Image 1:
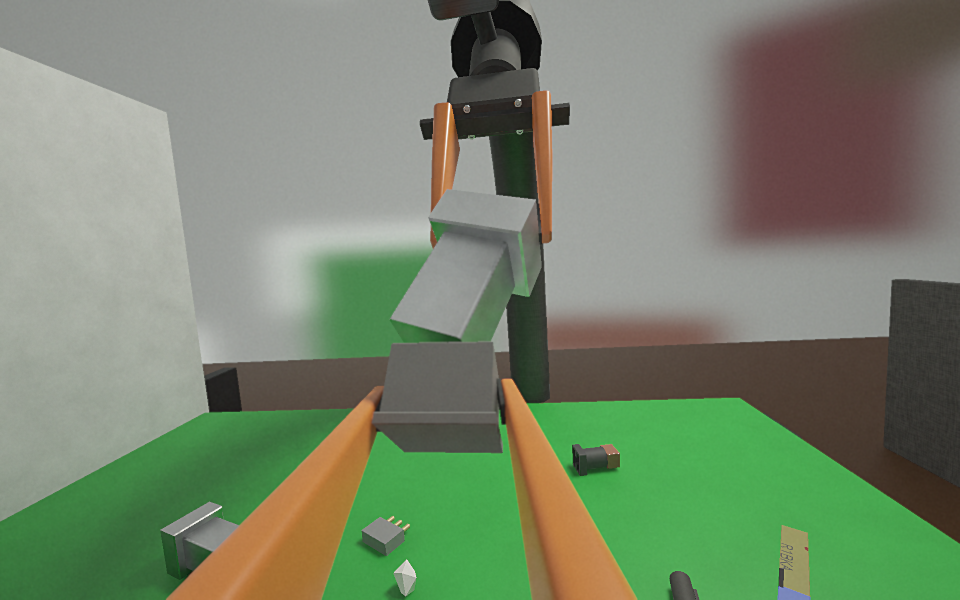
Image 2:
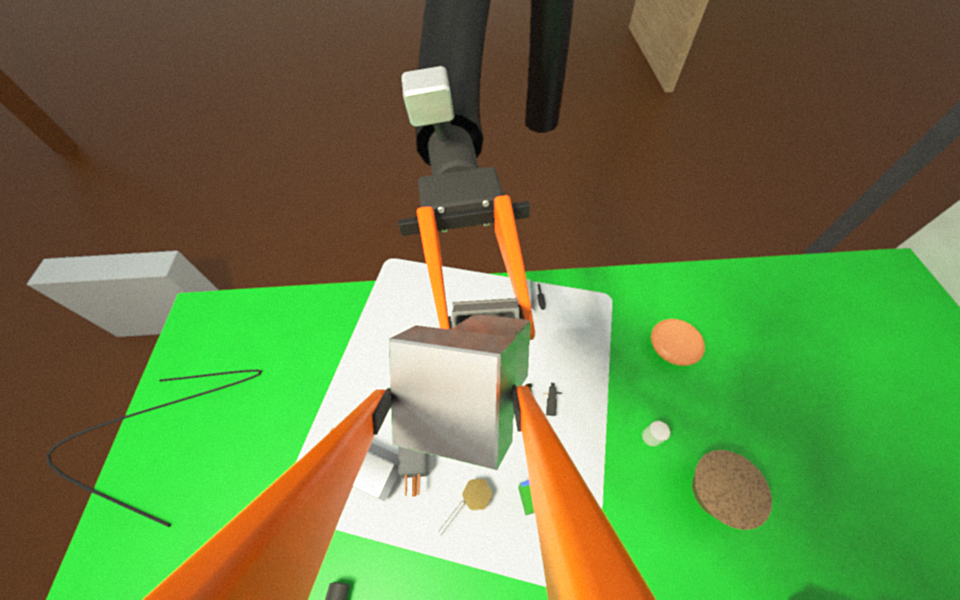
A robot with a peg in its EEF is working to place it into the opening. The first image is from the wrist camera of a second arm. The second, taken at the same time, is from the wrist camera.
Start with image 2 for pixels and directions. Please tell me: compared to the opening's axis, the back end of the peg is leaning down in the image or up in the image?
down
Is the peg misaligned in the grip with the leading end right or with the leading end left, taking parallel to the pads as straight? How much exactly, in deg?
20.4° right
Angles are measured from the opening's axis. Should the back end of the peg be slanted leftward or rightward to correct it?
It should be slanted rightward.
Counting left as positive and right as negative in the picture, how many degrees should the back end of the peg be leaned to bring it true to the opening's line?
-20.2°
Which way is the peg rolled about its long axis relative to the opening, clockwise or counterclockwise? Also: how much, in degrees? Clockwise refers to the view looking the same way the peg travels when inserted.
5.4° clockwise
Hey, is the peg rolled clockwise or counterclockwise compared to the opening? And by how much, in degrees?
5.4° clockwise
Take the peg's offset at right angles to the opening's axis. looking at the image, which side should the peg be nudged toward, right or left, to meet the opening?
left
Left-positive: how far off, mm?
-7 mm
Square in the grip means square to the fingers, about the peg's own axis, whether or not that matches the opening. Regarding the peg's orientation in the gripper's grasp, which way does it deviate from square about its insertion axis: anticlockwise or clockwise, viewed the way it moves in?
Clockwise
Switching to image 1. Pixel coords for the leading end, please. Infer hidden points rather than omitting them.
[434, 348]
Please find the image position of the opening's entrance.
[450, 363]
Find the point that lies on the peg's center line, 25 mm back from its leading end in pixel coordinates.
[458, 302]
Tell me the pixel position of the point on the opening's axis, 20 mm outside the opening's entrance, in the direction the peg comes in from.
[453, 320]
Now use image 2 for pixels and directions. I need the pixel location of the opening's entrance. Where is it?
[487, 342]
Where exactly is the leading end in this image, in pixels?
[500, 345]
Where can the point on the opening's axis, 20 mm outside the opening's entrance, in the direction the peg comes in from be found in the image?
[487, 352]
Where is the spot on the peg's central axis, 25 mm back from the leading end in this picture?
[485, 360]
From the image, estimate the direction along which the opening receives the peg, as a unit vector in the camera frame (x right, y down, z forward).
[0.01, -0.13, 0.99]
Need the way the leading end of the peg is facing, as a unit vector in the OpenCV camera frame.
[0.35, -0.18, 0.92]
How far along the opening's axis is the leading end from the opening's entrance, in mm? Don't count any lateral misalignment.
7 mm
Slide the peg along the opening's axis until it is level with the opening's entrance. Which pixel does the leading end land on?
[500, 342]
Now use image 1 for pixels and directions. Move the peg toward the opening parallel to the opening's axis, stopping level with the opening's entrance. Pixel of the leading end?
[432, 363]
